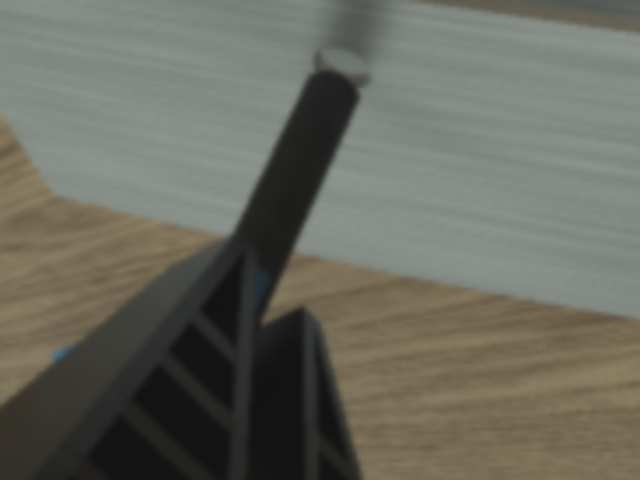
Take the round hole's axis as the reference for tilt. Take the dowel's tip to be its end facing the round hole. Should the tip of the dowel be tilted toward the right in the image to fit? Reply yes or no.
no
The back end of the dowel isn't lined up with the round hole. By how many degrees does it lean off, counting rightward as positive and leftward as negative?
-3°
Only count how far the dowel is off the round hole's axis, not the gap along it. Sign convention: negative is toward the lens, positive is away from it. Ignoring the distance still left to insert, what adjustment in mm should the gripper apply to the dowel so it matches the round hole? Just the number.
-2
